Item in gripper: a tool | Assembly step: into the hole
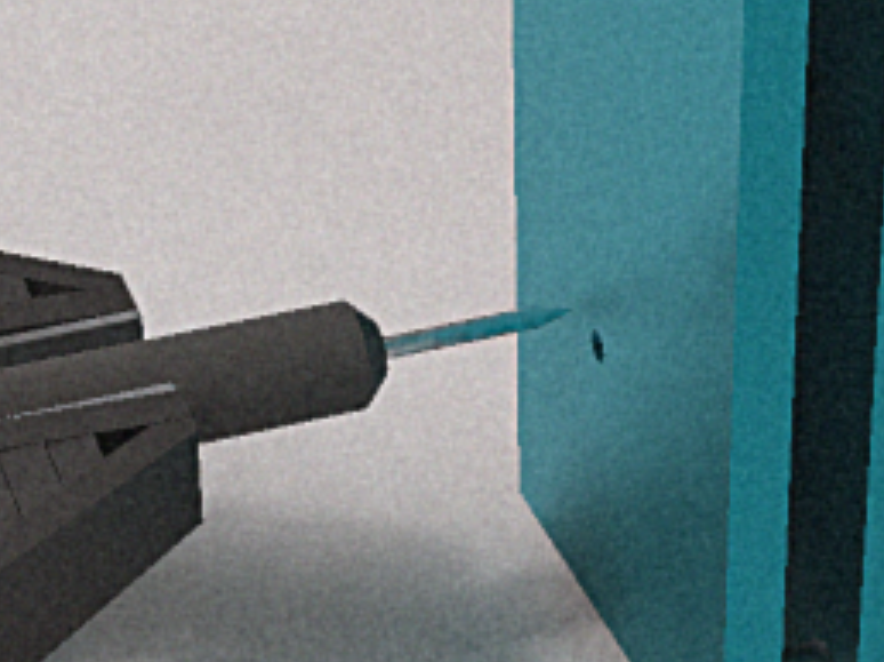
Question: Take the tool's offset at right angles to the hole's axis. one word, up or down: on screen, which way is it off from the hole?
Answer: up
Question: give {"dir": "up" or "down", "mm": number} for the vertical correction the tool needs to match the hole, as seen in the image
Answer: {"dir": "down", "mm": 3}
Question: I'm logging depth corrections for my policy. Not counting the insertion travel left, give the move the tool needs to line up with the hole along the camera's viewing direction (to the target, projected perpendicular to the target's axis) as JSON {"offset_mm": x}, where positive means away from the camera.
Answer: {"offset_mm": -5}
